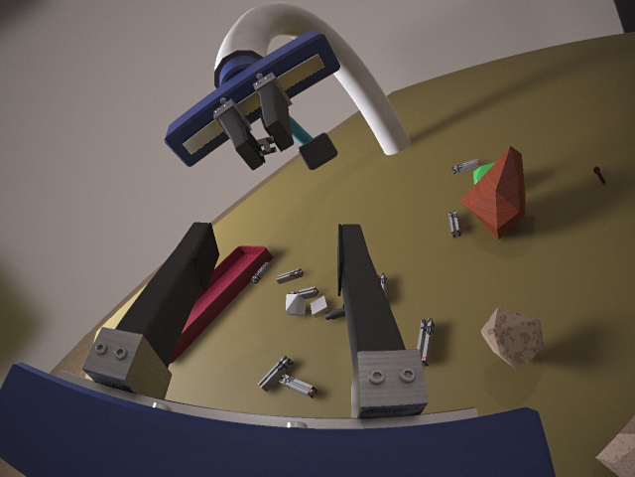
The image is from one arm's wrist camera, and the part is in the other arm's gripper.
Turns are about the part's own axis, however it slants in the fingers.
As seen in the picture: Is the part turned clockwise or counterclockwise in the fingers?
clockwise
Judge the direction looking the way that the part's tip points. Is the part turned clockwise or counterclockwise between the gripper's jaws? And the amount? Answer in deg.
counterclockwise, 18°
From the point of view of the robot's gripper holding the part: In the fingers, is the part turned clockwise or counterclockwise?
counterclockwise
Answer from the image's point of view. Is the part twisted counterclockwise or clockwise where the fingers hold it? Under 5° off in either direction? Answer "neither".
clockwise
